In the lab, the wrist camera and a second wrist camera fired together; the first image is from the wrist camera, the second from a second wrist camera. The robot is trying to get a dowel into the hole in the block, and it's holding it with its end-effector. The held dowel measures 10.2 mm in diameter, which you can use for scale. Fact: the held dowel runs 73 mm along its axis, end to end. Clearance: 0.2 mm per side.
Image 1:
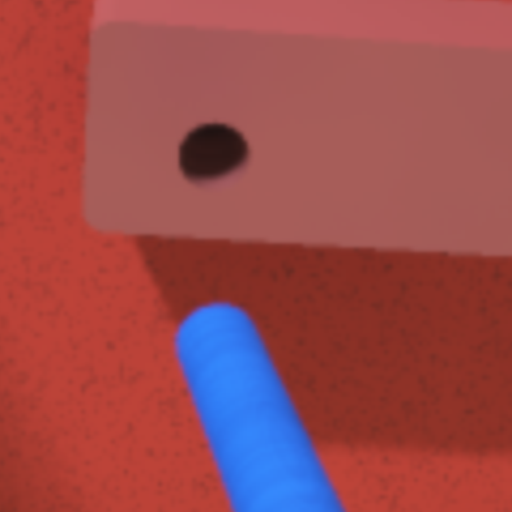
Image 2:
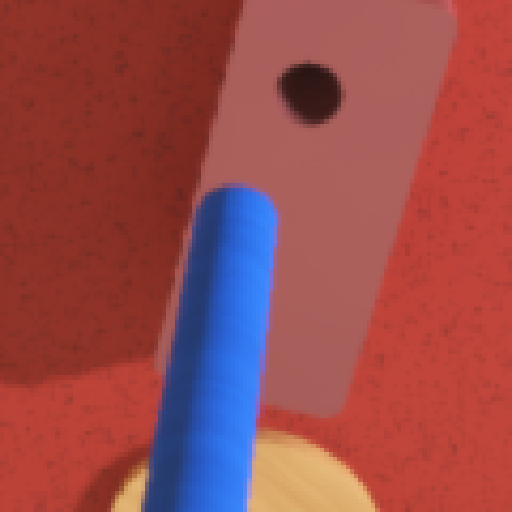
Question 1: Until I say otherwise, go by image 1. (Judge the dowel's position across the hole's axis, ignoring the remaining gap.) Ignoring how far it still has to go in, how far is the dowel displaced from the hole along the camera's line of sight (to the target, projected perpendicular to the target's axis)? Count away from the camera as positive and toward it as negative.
+8 mm
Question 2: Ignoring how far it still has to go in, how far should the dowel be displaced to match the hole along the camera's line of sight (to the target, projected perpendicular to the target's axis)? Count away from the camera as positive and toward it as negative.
-8 mm
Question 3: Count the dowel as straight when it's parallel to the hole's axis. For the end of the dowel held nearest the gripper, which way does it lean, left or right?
right
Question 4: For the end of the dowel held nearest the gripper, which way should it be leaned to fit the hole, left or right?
left
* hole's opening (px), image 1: (214, 156)
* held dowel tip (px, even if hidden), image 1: (215, 340)
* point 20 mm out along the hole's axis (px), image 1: (220, 207)
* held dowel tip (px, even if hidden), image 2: (236, 215)
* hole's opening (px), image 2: (308, 94)
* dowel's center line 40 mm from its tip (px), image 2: (201, 461)
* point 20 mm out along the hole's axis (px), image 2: (304, 152)
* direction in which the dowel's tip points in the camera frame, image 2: [0.06, -0.42, 0.90]
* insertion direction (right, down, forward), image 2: [0.05, -0.29, 0.96]
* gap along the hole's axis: 44 mm
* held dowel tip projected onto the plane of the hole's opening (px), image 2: (259, 76)
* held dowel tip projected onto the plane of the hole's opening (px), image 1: (202, 207)
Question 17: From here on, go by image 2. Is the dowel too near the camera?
Yes
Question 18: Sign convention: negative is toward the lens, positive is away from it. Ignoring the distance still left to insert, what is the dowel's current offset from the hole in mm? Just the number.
-2
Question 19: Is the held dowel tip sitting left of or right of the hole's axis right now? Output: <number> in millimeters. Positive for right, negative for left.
-8
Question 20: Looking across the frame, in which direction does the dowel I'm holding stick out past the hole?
To the left.
